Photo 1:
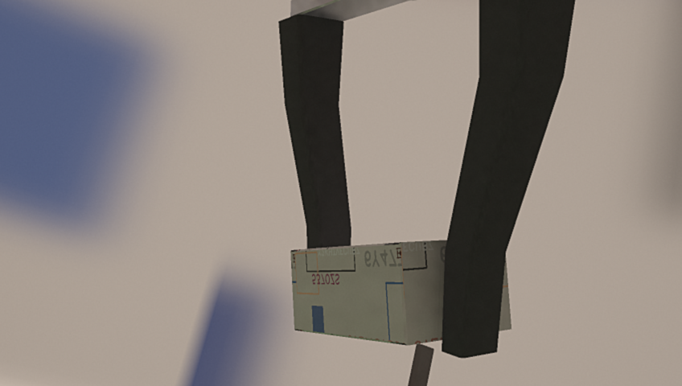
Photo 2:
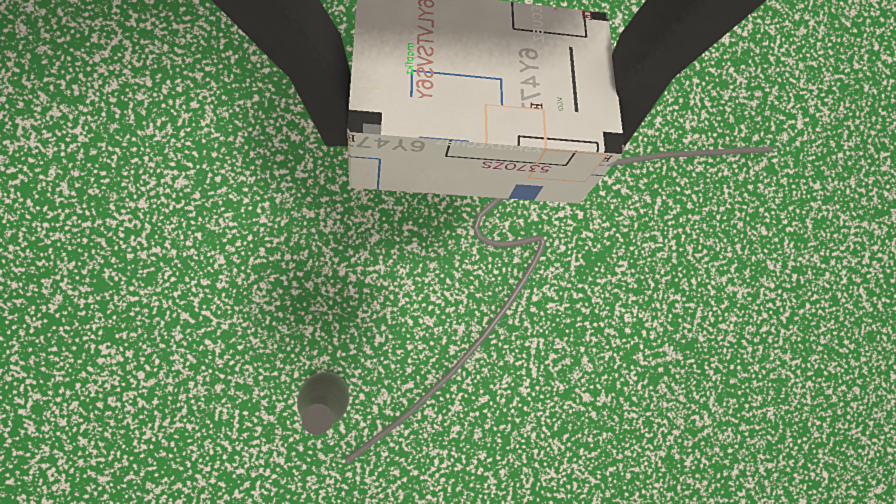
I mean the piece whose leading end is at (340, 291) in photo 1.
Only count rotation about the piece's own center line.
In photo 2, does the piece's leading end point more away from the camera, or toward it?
away
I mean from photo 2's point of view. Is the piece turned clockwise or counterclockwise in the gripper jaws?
clockwise
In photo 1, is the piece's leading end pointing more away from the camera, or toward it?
toward
